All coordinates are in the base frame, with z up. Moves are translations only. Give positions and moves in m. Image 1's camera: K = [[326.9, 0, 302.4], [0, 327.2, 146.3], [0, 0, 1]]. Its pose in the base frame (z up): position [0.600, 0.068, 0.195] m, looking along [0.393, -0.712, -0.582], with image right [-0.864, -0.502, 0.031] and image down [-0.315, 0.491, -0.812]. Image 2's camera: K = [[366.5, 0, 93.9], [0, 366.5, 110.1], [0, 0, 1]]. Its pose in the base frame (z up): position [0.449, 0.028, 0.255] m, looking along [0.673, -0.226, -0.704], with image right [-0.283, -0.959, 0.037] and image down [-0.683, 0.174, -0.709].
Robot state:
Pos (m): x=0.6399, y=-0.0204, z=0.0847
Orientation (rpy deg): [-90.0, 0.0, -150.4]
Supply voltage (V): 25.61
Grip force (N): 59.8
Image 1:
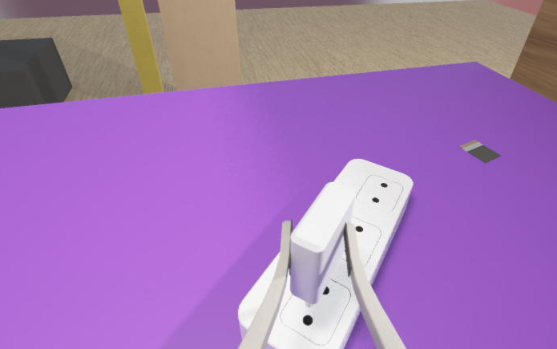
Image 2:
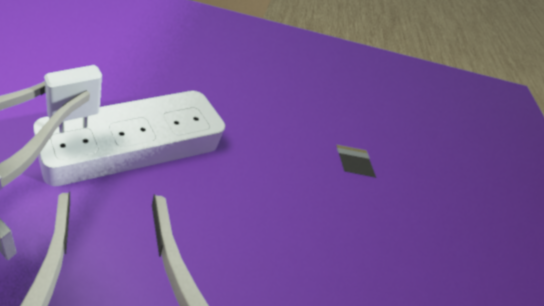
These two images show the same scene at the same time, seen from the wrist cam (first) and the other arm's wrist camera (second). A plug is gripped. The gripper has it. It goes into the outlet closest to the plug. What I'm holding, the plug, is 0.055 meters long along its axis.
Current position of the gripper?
x=0.6399, y=-0.0204, z=0.0847
